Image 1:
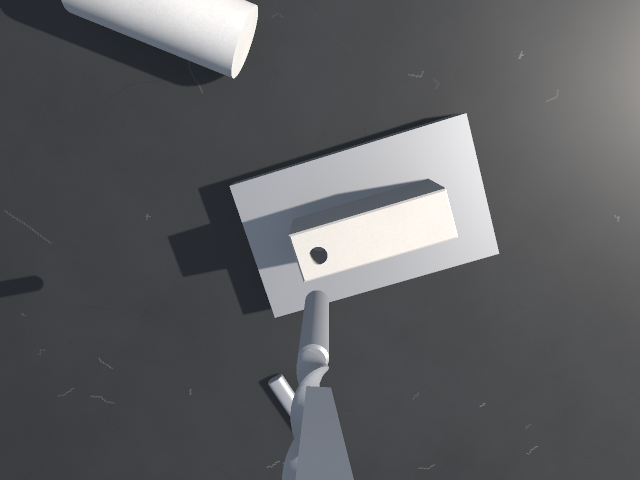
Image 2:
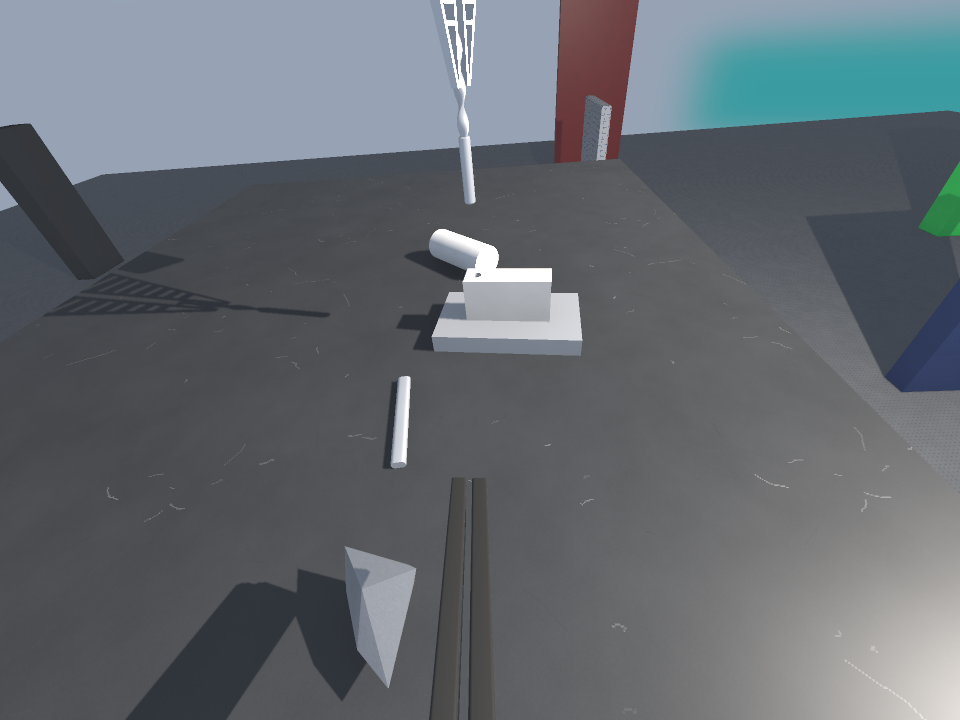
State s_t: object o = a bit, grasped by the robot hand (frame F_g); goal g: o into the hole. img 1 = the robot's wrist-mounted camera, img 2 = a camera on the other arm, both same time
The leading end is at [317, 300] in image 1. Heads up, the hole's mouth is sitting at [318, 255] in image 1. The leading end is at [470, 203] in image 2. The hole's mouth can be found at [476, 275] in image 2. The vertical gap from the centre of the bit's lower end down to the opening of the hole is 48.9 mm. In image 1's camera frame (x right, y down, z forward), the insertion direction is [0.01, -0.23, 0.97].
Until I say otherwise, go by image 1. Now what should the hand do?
It's lined up and straight, so guide it straight in.
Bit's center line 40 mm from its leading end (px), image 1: [312, 368]
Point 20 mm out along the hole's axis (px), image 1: [317, 271]
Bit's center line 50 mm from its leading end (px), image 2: [461, 107]
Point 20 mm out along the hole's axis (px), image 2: [474, 247]
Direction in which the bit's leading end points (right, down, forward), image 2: [0.08, 0.78, 0.63]
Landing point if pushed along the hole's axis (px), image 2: [476, 275]
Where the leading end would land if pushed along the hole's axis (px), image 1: [318, 255]
